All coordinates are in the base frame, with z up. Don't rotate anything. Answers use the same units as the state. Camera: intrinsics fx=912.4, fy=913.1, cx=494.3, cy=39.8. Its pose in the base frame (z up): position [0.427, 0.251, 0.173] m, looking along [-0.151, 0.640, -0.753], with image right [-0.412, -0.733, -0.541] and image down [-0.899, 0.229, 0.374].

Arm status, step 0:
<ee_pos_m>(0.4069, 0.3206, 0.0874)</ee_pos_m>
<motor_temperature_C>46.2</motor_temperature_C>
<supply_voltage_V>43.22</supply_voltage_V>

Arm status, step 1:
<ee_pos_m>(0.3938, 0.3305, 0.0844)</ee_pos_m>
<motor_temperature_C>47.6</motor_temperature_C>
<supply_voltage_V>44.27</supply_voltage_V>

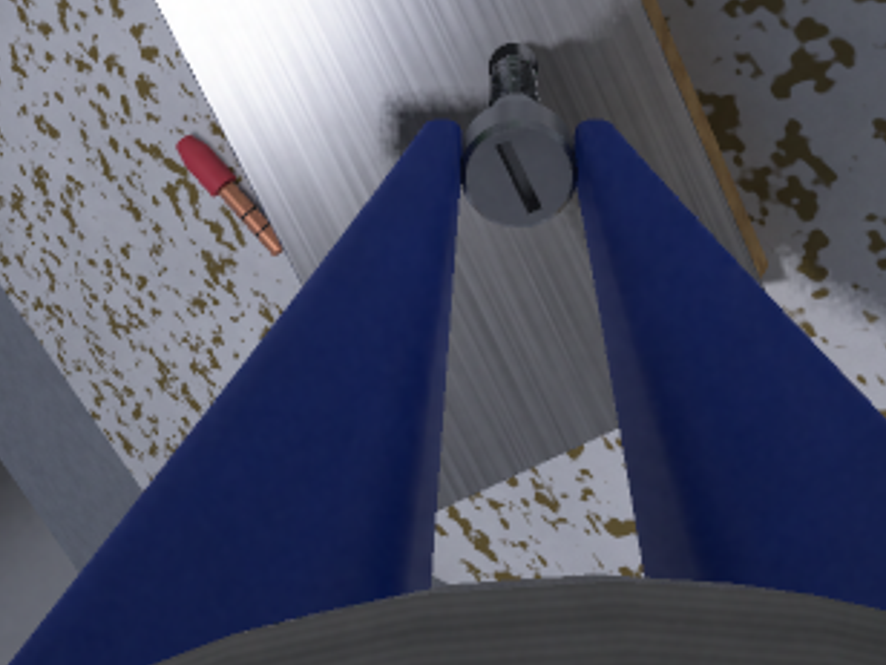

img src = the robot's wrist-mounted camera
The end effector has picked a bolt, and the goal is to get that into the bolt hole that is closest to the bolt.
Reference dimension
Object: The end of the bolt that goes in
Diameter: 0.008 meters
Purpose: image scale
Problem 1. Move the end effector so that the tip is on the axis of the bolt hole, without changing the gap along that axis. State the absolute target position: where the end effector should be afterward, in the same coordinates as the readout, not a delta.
(0.3934, 0.3299, 0.0839)

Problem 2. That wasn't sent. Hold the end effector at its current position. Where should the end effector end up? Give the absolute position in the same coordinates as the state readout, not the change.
(0.3938, 0.3305, 0.0844)
